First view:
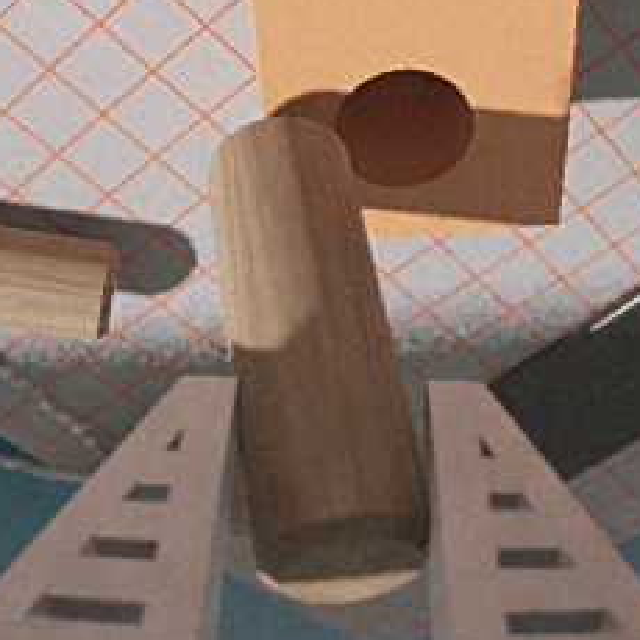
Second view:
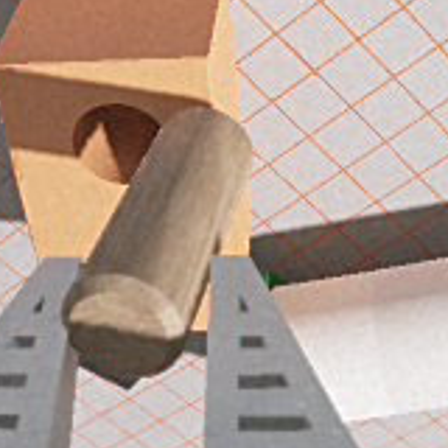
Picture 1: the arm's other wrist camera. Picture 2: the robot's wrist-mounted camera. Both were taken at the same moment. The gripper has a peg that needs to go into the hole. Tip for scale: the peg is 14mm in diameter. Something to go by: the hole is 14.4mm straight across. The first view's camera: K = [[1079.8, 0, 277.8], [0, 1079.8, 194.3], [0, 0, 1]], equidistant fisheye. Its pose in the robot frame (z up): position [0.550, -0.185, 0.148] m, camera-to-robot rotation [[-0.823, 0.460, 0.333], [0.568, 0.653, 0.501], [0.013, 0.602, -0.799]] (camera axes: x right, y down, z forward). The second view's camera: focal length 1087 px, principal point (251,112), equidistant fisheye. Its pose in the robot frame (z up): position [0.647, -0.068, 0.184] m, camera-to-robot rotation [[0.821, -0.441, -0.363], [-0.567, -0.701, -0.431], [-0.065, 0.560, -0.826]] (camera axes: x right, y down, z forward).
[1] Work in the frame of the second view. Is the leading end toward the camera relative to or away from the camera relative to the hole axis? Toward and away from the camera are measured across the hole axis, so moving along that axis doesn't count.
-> toward
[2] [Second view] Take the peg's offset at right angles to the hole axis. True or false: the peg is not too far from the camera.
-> True
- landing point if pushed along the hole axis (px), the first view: (276,146)
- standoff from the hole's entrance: 2.3 mm
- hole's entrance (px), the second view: (120,145)
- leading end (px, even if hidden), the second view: (207,147)
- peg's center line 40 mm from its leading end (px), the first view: (342,521)
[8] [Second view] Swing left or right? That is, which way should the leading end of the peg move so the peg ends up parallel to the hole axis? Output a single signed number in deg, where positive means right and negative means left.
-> -8
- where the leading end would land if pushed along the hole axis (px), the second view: (208,138)
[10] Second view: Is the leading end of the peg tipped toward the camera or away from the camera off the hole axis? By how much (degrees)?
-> away, 7 degrees
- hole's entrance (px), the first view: (403,130)
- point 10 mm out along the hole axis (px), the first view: (415,189)
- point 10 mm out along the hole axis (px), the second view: (108,187)
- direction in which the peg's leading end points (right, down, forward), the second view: [0.18, -0.42, 0.89]
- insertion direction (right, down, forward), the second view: [0.06, -0.56, 0.83]
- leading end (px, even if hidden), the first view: (276,159)
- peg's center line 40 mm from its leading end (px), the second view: (129,312)
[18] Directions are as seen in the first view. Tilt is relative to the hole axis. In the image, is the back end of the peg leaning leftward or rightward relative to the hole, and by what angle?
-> Rightward, 5°
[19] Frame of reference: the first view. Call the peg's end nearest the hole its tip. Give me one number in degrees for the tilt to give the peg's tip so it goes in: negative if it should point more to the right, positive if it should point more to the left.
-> -5°
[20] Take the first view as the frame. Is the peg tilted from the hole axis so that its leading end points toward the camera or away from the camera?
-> toward
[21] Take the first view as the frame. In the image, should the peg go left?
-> No
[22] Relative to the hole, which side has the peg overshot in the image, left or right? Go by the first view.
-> Left
